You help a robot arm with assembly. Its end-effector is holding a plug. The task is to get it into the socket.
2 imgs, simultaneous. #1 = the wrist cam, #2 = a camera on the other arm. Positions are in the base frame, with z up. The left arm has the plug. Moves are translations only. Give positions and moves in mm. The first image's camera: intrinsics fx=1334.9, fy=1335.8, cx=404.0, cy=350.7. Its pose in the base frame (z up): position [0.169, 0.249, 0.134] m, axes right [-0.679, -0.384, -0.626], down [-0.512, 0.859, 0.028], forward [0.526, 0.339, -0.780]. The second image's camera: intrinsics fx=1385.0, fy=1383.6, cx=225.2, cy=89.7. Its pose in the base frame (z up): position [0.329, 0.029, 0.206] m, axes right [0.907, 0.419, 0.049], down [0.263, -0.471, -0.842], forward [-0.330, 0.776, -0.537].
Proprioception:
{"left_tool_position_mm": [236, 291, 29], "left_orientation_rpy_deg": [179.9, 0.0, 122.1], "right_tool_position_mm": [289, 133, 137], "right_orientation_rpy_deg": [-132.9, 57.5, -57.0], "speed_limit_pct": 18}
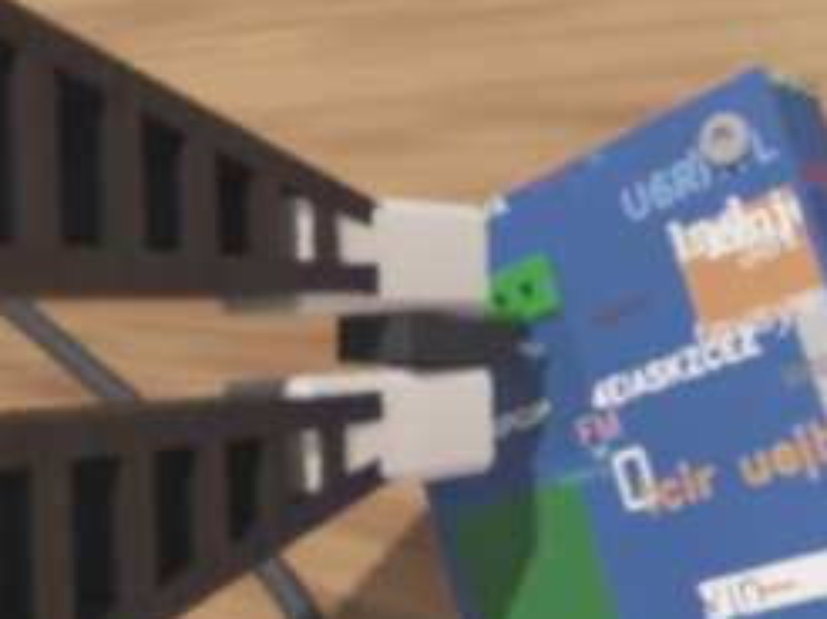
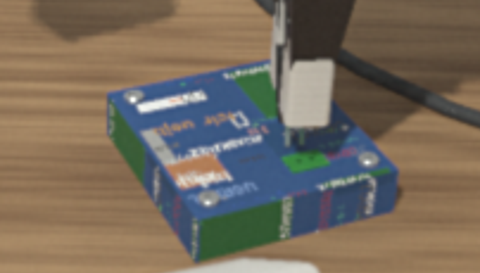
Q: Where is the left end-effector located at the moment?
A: [236, 291, 29]
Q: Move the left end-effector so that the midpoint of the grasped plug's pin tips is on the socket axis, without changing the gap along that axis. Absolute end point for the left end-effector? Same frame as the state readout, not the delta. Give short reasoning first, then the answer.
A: Now at [236, 291, 29]
Move by [5, -4, 0]
x: 236 + 5 = 241
y: 291 - 4 = 287
z: 29 + 0 = 29
Answer: [241, 287, 29]
